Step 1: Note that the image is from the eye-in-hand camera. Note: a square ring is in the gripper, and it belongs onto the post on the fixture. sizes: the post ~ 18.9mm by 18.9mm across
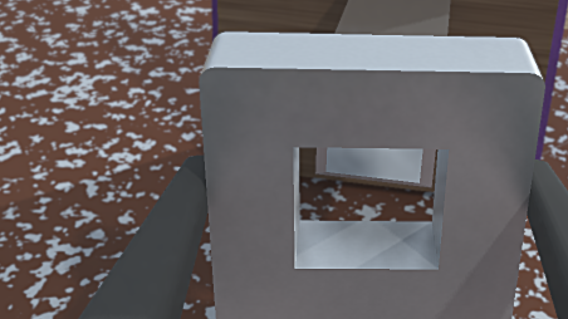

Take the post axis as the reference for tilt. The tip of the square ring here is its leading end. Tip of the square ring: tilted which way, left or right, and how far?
8° to the left
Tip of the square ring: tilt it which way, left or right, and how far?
8° to the right
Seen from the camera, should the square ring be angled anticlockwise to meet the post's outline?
No
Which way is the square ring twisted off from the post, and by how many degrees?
Counterclockwise, 2°
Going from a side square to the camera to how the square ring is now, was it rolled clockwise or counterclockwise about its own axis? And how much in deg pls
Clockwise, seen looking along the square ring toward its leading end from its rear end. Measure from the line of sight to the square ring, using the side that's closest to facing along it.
clockwise, 3 degrees
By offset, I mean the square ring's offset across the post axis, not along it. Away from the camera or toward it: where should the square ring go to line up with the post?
Away from it
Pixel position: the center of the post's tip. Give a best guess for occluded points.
(375, 137)
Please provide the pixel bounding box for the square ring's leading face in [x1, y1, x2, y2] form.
[211, 30, 530, 279]
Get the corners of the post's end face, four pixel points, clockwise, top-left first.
(329, 89), (428, 100), (419, 183), (326, 171)
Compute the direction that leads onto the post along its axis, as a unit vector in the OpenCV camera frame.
[0.11, -0.40, 0.91]
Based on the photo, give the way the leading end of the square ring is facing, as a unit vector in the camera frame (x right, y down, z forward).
[-0.03, -0.43, 0.90]
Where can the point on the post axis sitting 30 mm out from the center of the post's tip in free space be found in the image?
(345, 268)
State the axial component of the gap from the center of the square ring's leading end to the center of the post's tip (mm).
9.8 mm
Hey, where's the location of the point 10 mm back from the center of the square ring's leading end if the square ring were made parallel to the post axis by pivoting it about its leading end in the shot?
(358, 208)
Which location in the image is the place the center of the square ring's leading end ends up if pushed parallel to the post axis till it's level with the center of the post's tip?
(376, 130)
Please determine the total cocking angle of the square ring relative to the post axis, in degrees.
8 degrees
